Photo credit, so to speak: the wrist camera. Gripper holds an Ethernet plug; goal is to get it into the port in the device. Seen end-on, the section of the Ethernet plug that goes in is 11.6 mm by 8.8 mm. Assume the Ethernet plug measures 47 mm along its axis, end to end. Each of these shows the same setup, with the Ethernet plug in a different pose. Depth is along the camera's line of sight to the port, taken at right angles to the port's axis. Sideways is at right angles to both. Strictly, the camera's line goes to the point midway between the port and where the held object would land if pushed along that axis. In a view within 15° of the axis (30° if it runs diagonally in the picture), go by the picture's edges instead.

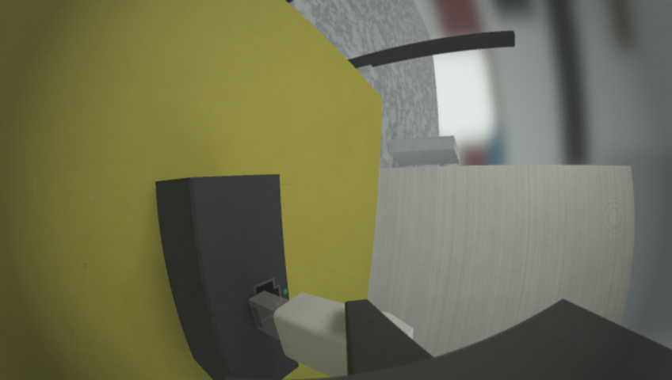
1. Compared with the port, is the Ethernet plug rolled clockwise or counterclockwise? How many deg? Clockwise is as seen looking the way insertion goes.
5° counterclockwise
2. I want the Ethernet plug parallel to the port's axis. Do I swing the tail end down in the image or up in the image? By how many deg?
2° down
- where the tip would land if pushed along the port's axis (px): (258,308)

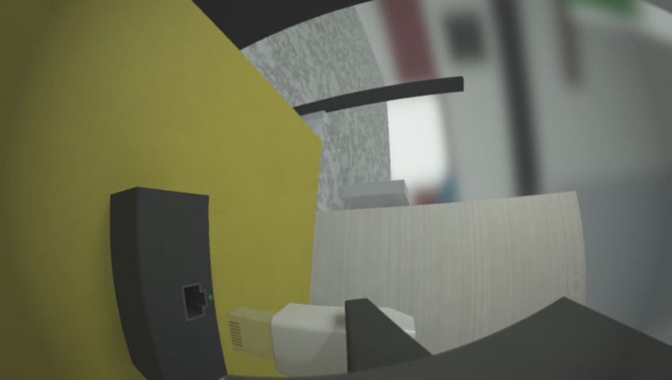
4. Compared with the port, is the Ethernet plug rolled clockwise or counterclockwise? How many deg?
1° counterclockwise
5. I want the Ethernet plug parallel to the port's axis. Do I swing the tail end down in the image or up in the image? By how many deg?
5° down
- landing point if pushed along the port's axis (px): (181,305)

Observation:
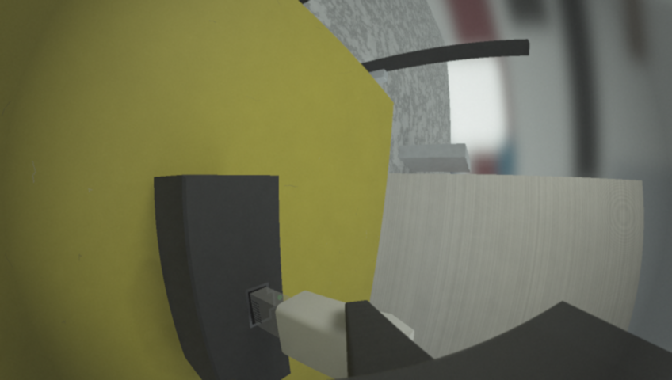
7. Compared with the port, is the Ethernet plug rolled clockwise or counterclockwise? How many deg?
2° counterclockwise
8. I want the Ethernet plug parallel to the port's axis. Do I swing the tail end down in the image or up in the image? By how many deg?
2° down
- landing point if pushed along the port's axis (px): (259,305)

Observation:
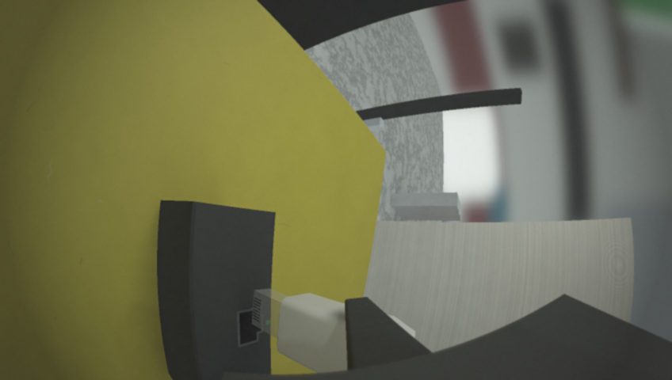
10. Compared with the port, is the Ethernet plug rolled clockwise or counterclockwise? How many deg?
3° clockwise
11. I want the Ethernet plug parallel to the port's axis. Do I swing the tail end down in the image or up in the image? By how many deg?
1° up
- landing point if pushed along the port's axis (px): (249,300)

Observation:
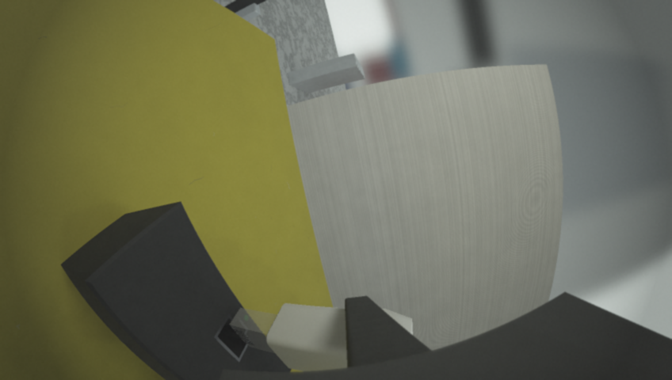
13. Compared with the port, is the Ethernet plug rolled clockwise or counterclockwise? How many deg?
0°
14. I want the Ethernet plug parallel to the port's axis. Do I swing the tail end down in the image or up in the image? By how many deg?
3° up
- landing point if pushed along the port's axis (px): (236,326)

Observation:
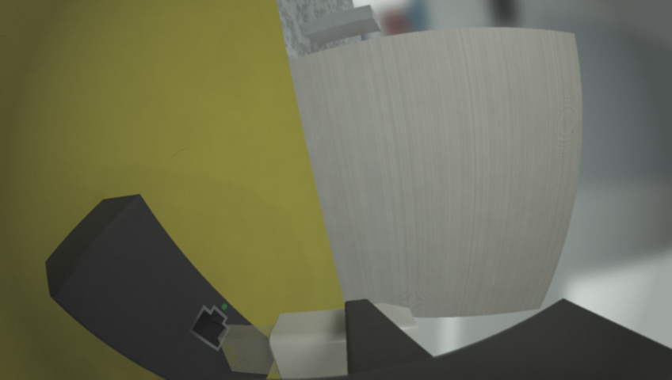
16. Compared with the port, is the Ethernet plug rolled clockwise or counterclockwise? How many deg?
33° clockwise
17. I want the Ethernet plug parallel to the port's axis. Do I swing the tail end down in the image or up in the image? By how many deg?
17° down
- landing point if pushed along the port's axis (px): (206,337)

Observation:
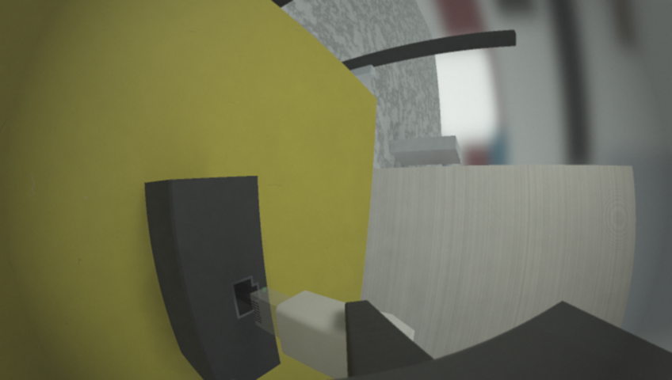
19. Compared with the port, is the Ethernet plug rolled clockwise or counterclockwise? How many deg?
0°
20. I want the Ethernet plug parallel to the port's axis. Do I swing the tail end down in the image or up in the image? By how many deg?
0°
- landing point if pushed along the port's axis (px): (244,297)

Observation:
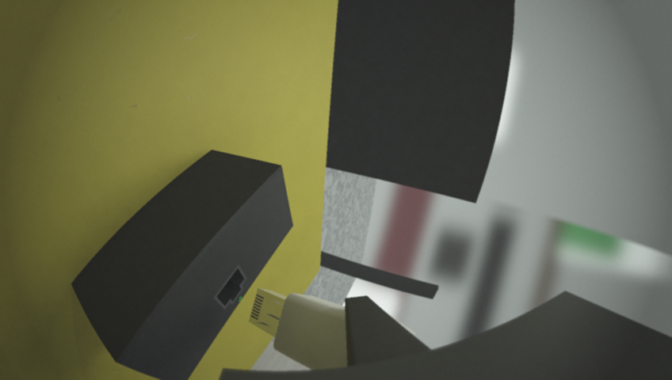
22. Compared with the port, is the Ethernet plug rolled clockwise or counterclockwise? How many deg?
28° counterclockwise
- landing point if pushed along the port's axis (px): (234,291)
